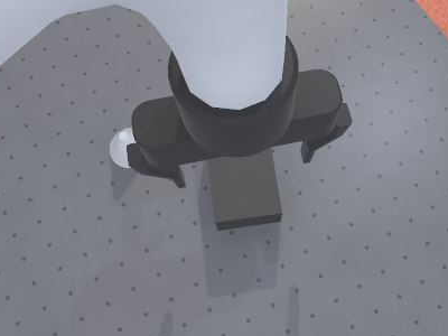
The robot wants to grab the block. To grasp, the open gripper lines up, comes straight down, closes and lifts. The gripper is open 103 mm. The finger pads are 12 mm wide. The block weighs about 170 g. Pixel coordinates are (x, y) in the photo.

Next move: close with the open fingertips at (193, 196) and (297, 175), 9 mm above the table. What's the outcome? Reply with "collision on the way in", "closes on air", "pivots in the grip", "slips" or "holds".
holds
